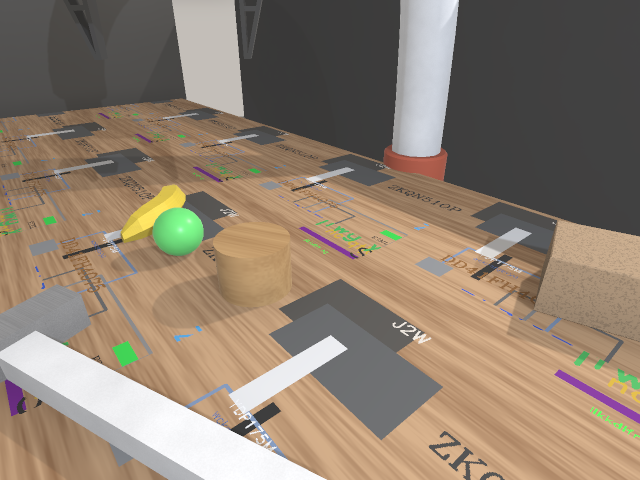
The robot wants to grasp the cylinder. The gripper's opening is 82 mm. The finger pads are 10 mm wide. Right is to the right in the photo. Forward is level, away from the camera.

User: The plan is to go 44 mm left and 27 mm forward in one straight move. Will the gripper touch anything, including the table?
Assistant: No
